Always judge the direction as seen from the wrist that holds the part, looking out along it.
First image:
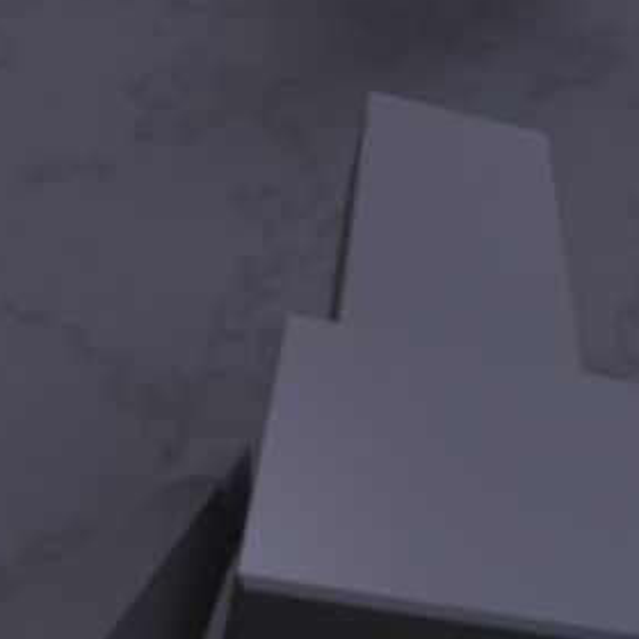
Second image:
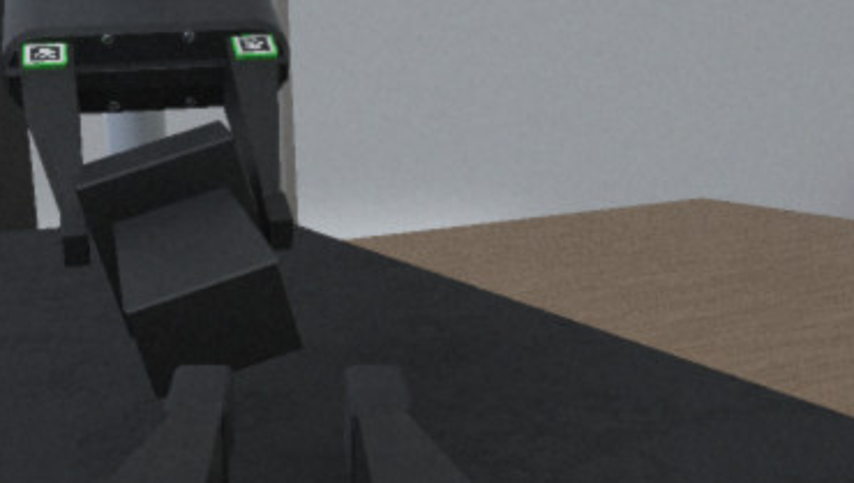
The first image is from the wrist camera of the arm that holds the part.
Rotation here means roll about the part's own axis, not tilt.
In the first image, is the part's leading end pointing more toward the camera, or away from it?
Away
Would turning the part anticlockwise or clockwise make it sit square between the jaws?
Anticlockwise
